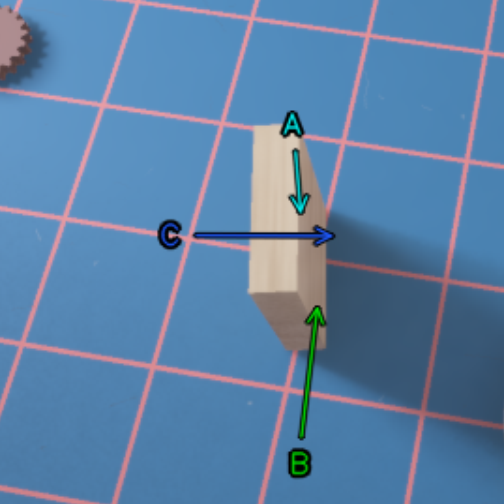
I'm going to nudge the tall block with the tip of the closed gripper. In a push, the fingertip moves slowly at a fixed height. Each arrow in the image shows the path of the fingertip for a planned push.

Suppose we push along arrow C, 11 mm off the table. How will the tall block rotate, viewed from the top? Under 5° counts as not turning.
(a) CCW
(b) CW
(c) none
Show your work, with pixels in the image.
The push goes from [195, 235] to [331, 235].
In the image, it goes mostly right.
The center of mass is at [292, 245]. Projected to the push's height, it's at [303, 270].
The push's line passes above the center of mass.
Pushing right, above the center of mass, turns it clockwise.
Answer: b
